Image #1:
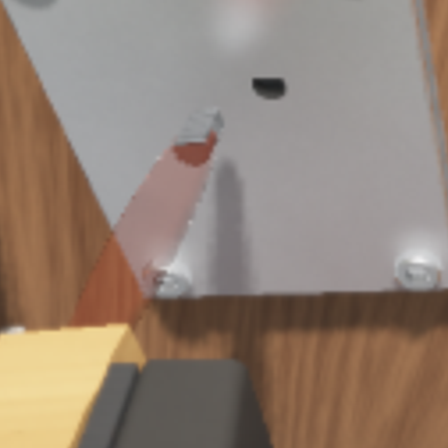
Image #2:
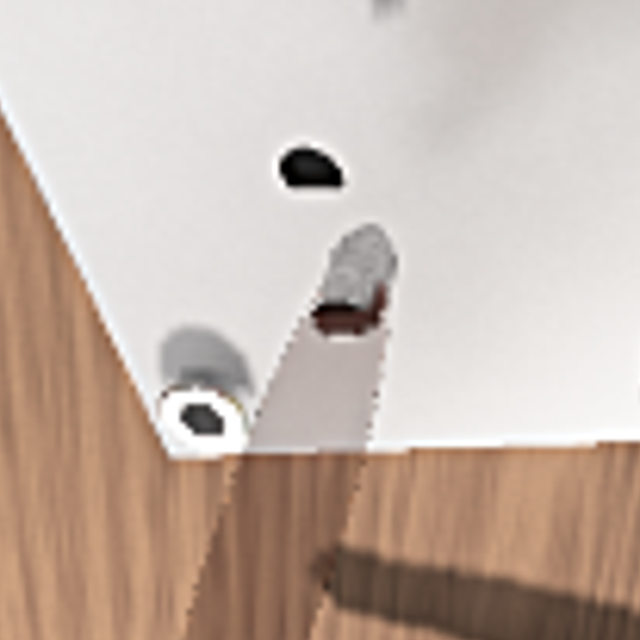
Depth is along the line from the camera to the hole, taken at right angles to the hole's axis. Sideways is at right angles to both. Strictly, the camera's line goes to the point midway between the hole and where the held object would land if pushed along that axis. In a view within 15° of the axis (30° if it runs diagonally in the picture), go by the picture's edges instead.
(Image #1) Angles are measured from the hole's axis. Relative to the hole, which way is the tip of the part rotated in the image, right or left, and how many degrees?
Right, 4 degrees
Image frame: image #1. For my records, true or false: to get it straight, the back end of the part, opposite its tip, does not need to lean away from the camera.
False
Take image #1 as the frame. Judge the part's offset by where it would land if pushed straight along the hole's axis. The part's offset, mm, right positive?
-5 mm
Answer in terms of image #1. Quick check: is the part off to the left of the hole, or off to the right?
It's off to the left.
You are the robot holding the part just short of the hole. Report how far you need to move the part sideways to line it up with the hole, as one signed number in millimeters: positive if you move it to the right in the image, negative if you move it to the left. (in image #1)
+5 mm
